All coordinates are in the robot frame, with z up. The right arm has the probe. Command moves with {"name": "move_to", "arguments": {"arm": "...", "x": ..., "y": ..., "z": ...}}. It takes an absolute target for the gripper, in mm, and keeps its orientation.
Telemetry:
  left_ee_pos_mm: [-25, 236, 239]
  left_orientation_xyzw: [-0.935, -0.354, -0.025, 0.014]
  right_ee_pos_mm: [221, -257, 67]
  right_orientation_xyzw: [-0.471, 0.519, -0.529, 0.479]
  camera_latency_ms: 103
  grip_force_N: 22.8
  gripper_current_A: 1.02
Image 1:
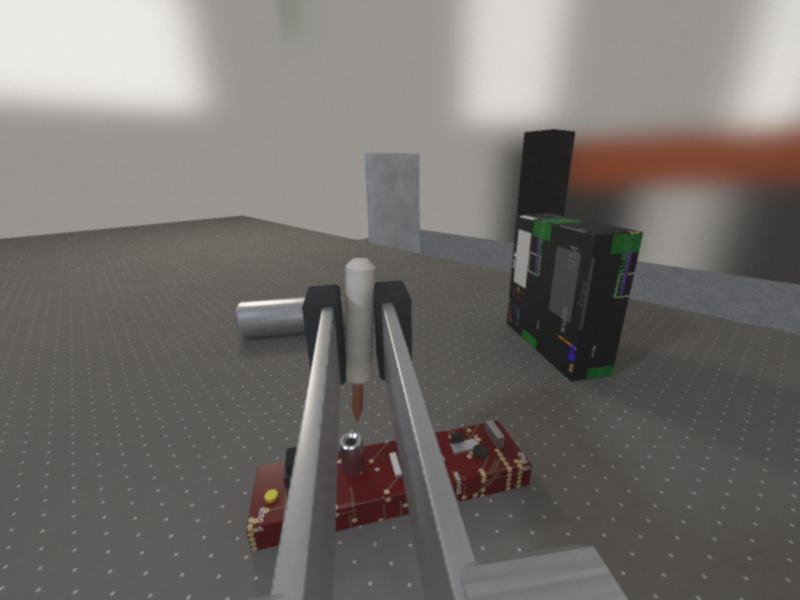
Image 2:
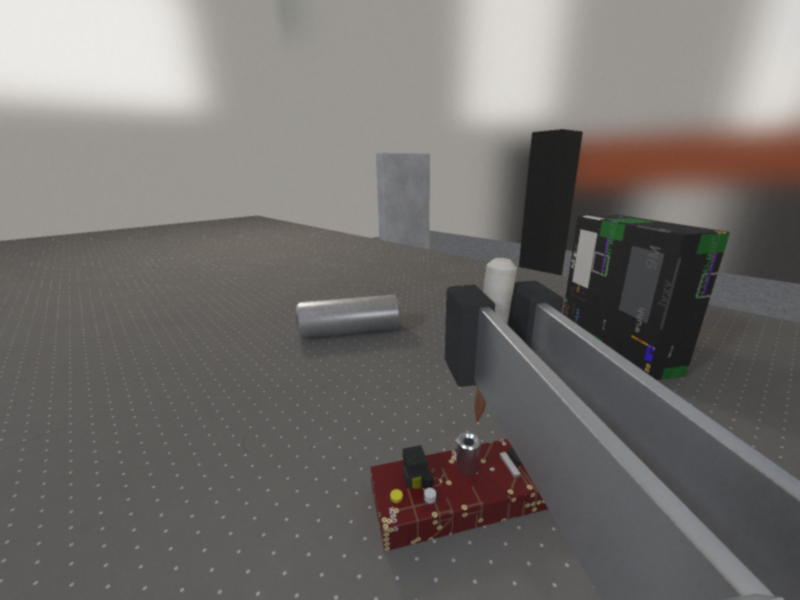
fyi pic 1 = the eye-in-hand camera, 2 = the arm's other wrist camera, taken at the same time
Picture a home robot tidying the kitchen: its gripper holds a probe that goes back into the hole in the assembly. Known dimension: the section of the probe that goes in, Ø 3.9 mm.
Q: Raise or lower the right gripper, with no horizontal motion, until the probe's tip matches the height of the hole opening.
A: {"name": "move_to", "arguments": {"arm": "right", "x": 221, "y": -257, "z": 59}}
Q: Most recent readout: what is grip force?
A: 22.8 N
